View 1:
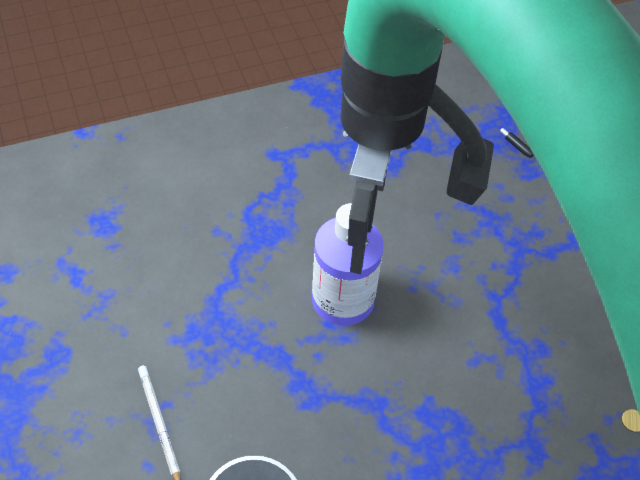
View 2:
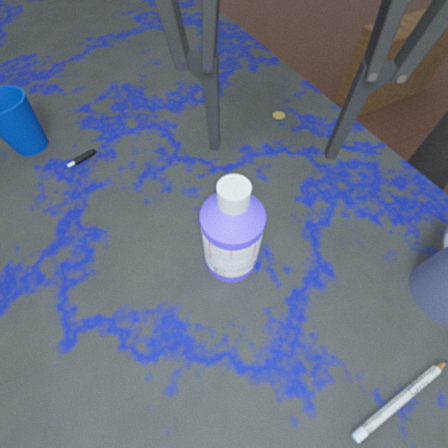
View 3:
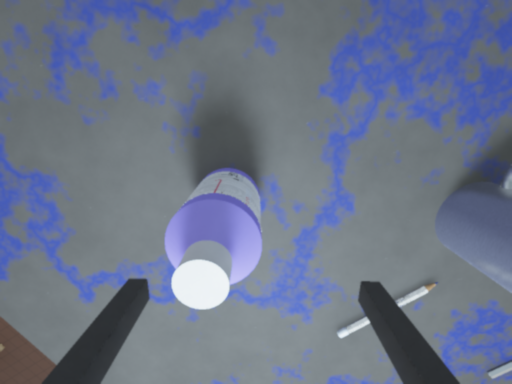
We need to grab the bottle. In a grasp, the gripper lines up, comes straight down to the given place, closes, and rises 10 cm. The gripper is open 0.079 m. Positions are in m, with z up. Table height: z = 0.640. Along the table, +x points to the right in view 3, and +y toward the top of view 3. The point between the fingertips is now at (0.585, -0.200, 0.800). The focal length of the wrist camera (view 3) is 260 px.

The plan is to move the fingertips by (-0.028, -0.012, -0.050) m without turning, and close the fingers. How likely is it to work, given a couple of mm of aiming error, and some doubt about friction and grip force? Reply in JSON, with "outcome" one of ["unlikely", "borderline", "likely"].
{"outcome": "likely"}

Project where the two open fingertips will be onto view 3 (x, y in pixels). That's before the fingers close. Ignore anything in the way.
(136, 250) and (274, 251)
